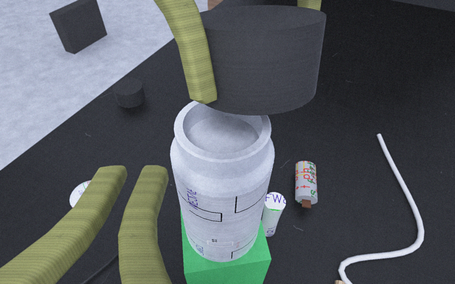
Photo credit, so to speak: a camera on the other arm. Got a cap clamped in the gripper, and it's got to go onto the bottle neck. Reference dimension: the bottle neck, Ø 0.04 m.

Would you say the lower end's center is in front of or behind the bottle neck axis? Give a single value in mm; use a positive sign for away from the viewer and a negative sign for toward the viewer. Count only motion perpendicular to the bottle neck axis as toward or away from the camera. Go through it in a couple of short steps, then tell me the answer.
Lower end at (254, 87), bottle neck at (222, 123)
Gap along the axis ≈ 14.4 mm
Pushed straight on, it lands at (251, 115)
Its miss has a component of 9.1 px away from the viewer
Scale that way ≈ 1.64 px/mm
Offset = 9.1 / 1.64 = 5.5 mm
Final answer: +5.5
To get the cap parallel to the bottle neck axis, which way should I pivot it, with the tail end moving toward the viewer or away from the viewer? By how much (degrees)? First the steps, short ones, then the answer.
If it were straight, the cap would be seen about 54° from end-on
It's seen about 67° from end-on
Its tail end leans 67 - 54 = 13° away from the viewer, so its lower end points toward the viewer
Final answer: toward, 13 deg
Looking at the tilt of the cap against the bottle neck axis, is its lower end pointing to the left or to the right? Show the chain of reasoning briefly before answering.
Lower end at (254, 87)
20 mm back along its center line: (254, 33)
If it were straight, that would be at (259, 38)
The difference has a component of 4.4 px to the left
At about 2.96 px/mm, that's 4.4 / 2.96 = 1.5 mm
Its tail end leans asin(1.5 / 20) = 4° that way, so its lower end points to the right
Final answer: right
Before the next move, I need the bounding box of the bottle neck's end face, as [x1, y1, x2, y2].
[175, 94, 269, 159]
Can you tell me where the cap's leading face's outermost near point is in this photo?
(254, 115)
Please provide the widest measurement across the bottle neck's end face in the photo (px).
93 px
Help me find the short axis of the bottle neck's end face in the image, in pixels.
65 px
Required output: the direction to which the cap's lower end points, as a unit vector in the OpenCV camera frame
[0.04, 0.83, 0.55]
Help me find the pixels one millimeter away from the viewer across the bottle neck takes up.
1.7
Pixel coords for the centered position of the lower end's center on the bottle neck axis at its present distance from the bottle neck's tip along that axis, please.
(223, 95)
